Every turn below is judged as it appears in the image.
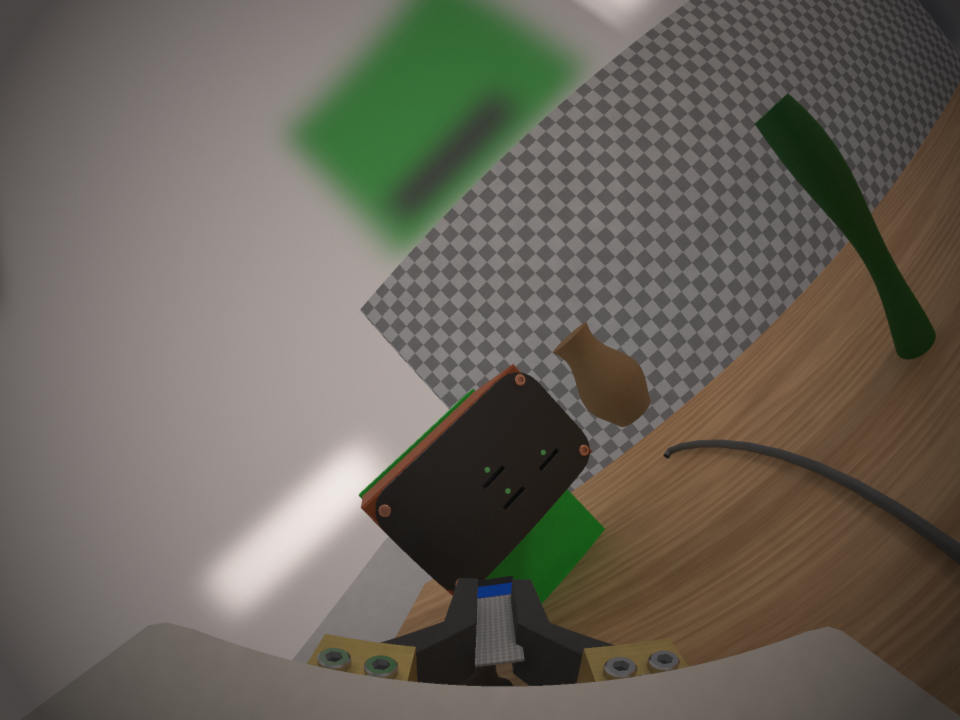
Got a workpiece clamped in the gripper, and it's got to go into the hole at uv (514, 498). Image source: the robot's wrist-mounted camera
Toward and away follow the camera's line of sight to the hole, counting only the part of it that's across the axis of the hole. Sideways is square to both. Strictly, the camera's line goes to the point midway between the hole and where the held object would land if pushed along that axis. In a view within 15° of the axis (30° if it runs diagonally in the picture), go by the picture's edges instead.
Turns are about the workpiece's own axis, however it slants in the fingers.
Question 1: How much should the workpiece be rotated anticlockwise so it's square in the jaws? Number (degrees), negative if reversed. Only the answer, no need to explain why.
-11
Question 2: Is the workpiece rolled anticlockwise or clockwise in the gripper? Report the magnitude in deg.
anticlockwise, 11°
